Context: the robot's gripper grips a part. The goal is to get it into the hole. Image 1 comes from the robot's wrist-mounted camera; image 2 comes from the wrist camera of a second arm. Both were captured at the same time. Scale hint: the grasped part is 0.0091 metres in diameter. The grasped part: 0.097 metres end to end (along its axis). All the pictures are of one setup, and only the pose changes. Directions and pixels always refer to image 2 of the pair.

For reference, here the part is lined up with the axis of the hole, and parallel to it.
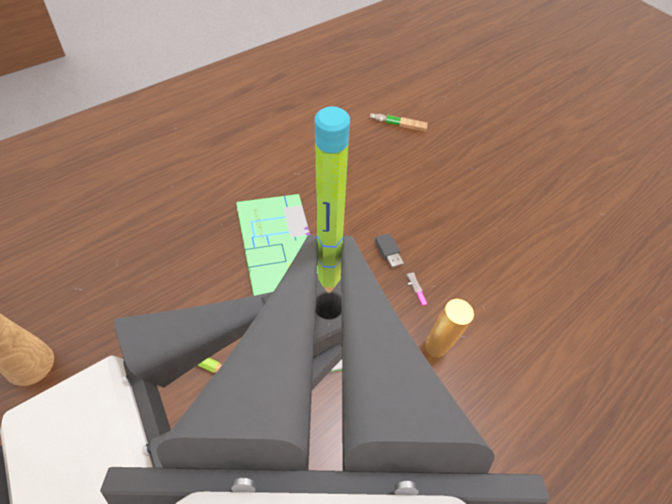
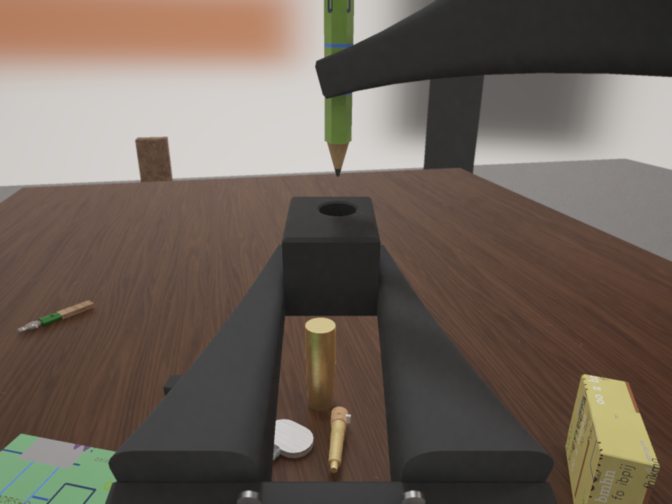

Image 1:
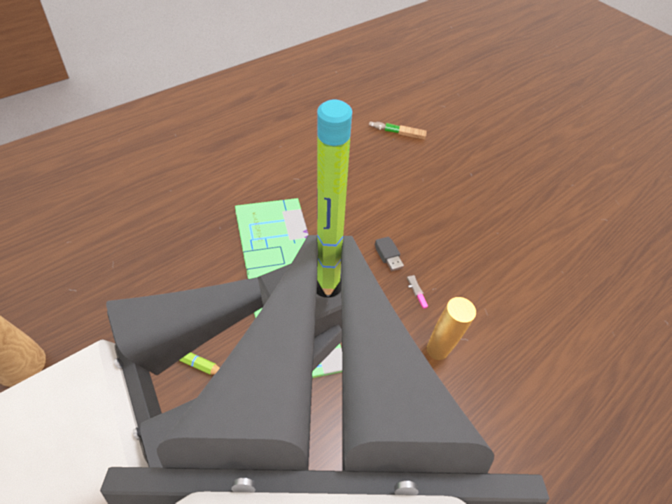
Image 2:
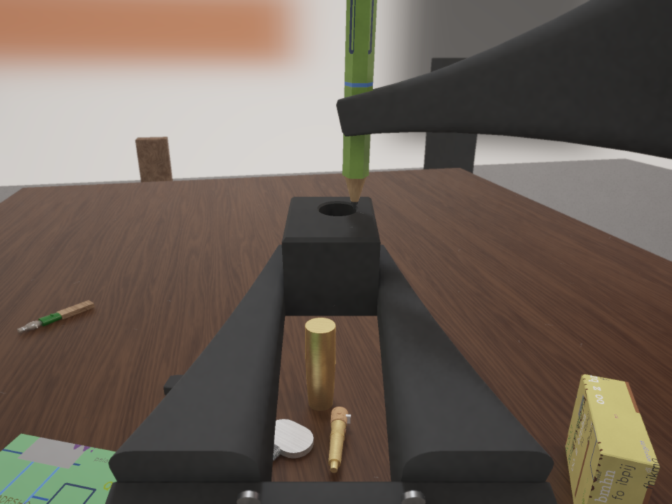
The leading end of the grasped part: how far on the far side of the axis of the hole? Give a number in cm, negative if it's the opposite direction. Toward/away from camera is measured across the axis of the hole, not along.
-0.2
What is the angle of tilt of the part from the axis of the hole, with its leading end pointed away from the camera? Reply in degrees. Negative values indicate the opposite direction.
-0.3

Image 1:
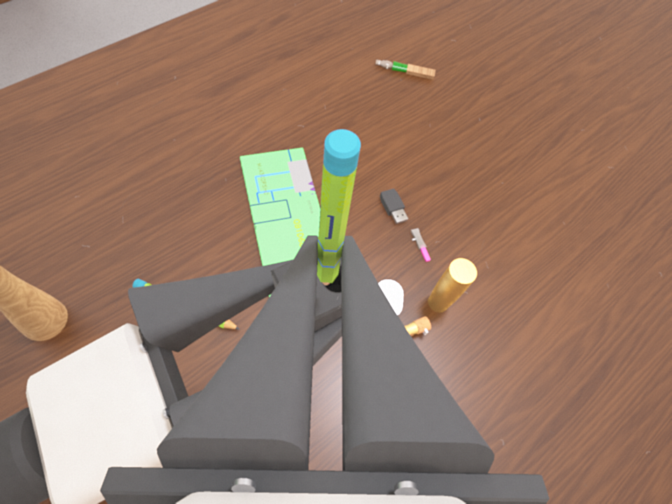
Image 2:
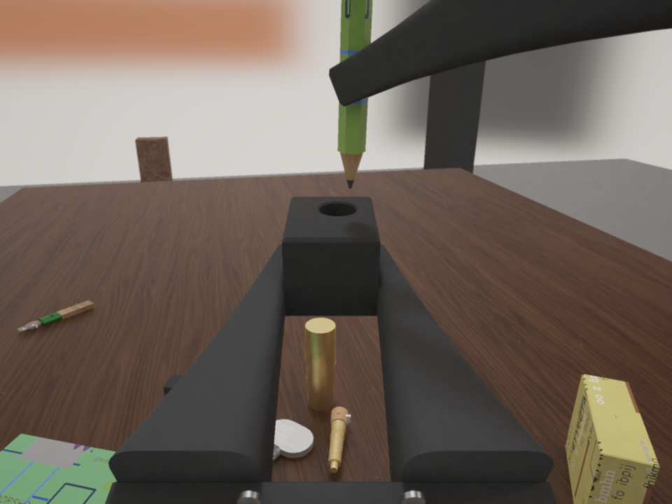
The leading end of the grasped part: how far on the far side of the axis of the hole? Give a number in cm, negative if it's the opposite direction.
-0.8
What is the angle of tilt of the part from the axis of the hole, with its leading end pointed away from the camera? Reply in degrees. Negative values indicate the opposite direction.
-2.3

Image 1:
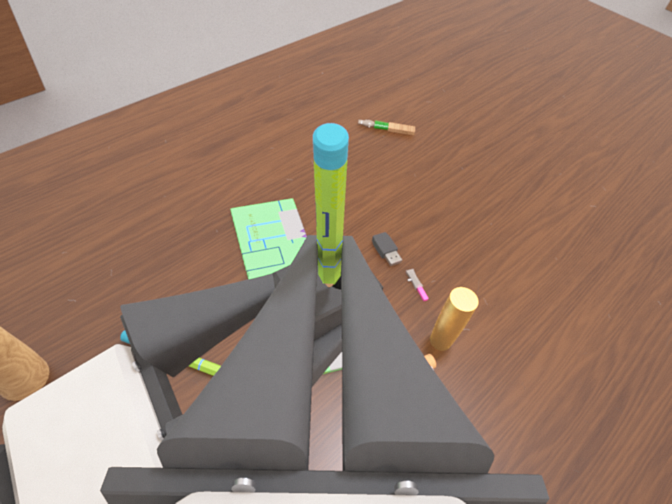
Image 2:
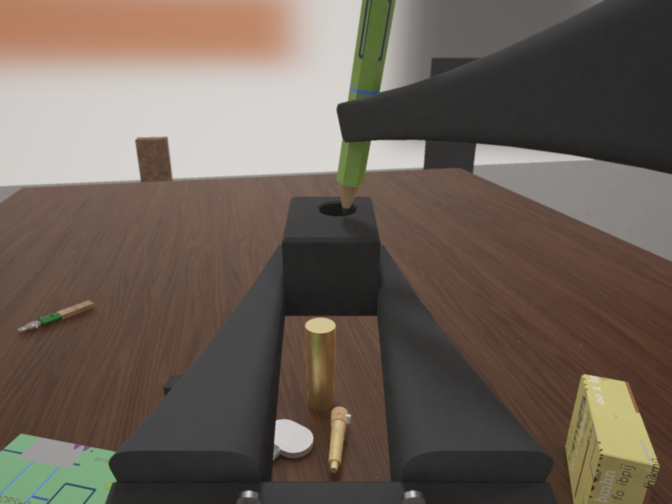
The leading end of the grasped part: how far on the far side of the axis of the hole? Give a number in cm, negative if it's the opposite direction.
-0.8
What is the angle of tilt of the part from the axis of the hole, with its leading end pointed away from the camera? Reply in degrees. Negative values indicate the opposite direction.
4.4
